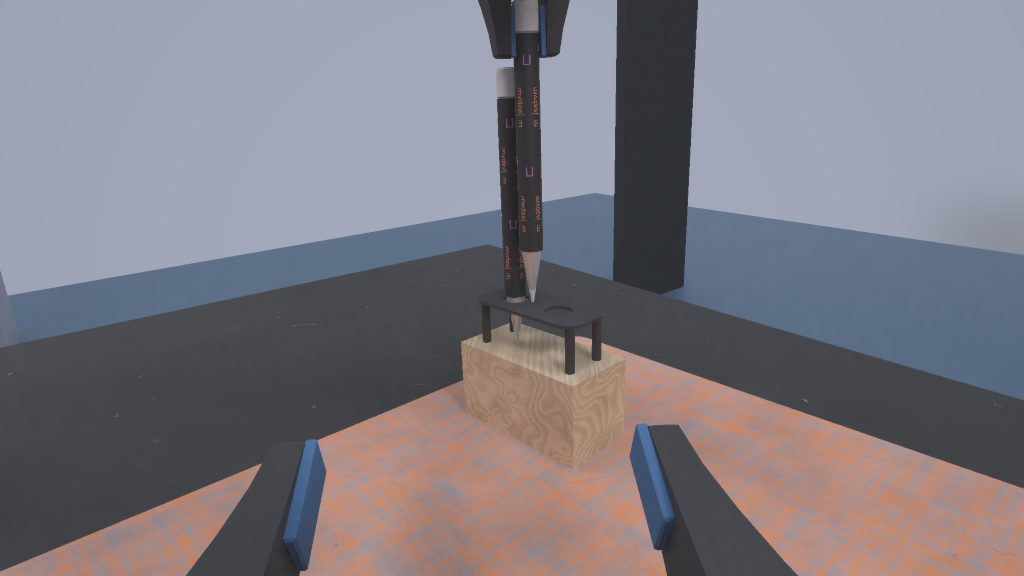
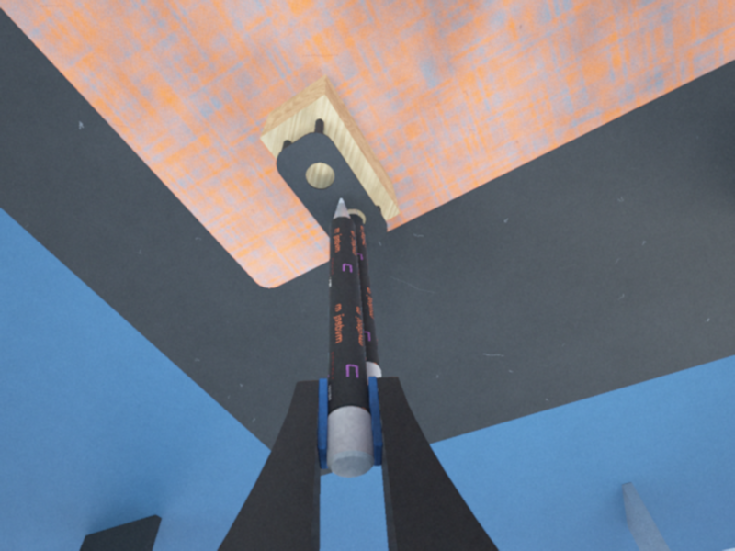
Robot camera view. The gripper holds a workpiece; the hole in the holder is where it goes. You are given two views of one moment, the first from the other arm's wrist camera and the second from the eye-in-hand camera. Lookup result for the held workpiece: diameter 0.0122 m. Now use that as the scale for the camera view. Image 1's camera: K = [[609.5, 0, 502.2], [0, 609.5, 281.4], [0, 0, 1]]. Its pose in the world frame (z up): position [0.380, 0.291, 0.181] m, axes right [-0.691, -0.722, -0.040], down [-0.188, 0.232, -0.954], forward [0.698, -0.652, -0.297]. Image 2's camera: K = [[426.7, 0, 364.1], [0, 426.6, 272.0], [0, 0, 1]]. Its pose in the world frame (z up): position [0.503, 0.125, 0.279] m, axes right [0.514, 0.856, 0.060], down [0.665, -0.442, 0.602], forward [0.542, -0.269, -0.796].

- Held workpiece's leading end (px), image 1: (532, 301)
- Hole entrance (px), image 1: (558, 310)
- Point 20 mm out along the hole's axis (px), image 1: (557, 273)
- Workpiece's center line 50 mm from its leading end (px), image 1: (530, 208)
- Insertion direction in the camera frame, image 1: [0.04, 0.95, 0.30]
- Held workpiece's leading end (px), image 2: (341, 199)
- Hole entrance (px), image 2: (320, 176)
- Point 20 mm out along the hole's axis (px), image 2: (319, 194)
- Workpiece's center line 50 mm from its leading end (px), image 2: (343, 252)
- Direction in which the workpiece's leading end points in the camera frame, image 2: [-0.06, -0.60, 0.80]
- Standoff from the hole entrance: 2 mm
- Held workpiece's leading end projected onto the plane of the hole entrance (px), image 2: (341, 197)
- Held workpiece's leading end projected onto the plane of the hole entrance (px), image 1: (532, 305)
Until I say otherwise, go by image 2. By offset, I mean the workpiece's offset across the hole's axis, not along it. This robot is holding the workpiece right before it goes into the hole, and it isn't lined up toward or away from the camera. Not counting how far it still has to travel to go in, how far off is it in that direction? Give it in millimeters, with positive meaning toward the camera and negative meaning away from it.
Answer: -12 mm
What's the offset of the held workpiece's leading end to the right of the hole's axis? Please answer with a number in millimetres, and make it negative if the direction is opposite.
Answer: 11
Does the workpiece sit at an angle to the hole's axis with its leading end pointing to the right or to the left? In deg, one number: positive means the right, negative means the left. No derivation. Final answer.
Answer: 0
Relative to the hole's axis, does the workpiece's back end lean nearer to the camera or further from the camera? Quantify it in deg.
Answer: 0 degrees
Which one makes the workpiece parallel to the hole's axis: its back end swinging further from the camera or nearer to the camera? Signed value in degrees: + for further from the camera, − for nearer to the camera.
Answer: 0
